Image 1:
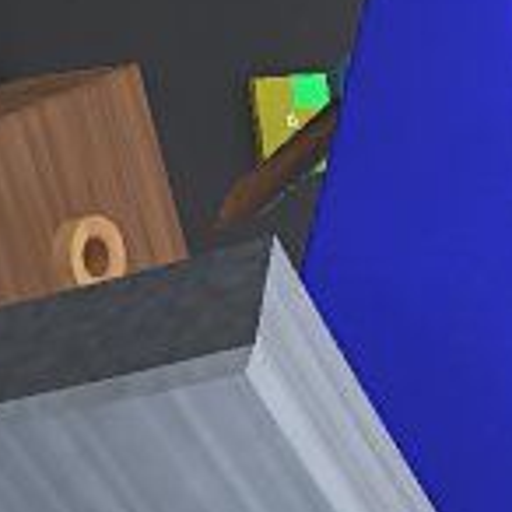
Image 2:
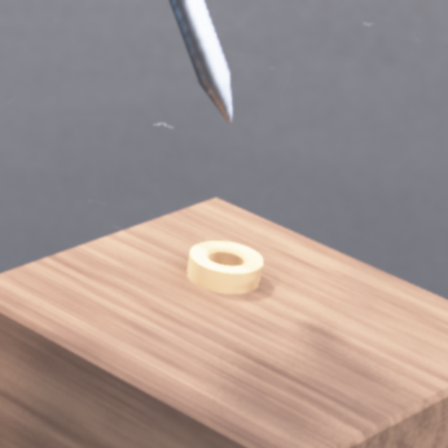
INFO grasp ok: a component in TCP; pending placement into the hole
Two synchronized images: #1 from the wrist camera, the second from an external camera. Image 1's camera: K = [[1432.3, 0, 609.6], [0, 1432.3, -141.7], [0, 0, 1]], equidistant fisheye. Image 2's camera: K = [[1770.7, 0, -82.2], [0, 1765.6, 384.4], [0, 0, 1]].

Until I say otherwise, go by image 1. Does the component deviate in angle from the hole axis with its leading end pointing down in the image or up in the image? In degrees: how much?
down, 22.8 deg

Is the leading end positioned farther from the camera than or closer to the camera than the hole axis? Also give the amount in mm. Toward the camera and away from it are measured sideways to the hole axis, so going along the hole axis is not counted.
closer, 1.3 mm

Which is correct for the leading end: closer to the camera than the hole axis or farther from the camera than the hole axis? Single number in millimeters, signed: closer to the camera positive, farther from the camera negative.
+1.3

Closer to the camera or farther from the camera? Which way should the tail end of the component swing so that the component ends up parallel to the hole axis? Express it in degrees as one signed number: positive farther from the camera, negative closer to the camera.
+19.5

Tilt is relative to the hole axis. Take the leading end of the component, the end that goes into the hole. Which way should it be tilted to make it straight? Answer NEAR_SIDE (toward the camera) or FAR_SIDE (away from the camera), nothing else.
NEAR_SIDE
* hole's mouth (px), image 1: (98, 257)
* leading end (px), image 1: (216, 227)
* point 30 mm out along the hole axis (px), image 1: (249, 250)
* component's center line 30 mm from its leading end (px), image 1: (323, 134)
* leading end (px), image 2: (230, 122)
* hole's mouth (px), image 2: (226, 256)
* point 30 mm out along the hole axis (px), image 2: (252, 103)
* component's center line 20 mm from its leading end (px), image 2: (192, 17)
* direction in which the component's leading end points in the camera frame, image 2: [0.38, 0.89, 0.25]
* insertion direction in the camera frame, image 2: [-0.07, 0.87, 0.50]
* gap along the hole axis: 25.2 mm
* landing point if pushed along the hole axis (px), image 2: (209, 249)
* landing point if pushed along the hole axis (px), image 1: (91, 234)
